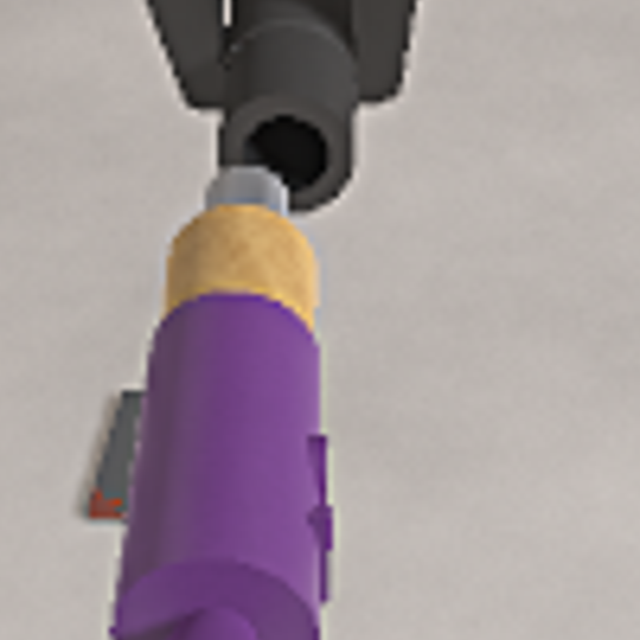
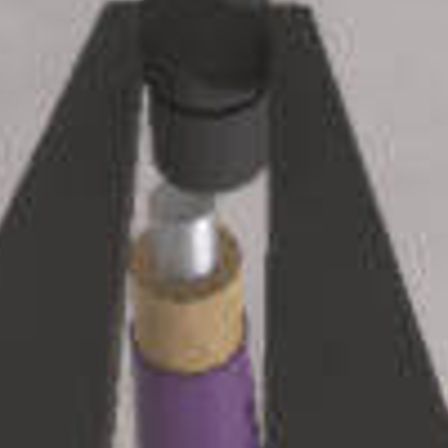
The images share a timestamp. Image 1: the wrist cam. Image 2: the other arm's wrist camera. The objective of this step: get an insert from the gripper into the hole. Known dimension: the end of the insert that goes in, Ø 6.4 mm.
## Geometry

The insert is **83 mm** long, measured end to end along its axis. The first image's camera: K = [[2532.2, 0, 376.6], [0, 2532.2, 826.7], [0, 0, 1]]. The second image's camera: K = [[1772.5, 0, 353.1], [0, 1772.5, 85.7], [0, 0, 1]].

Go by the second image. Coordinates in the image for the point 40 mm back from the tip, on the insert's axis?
[194, 435]
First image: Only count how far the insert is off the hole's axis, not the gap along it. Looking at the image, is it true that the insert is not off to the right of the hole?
Yes
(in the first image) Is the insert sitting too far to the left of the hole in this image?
Yes
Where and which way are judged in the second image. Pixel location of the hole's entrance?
[210, 149]
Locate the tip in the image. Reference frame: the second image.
[182, 198]
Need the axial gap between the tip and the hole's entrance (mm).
6.5 mm
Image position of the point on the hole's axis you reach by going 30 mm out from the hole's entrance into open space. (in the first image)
[271, 395]
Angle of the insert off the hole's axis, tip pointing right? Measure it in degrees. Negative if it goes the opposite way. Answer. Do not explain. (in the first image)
0
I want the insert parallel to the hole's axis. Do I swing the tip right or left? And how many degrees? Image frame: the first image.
0°
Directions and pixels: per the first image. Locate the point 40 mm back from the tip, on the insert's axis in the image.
[221, 549]
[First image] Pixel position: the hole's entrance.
[286, 155]
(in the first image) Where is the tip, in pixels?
[246, 200]
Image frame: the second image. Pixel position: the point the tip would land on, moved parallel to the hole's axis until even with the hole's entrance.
[180, 152]
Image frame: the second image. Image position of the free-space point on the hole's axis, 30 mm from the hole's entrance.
[215, 344]
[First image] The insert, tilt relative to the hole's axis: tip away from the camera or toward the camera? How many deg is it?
0°
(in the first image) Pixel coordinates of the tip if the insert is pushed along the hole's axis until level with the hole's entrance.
[250, 153]
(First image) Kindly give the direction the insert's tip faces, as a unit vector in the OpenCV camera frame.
[0.01, -0.73, 0.68]
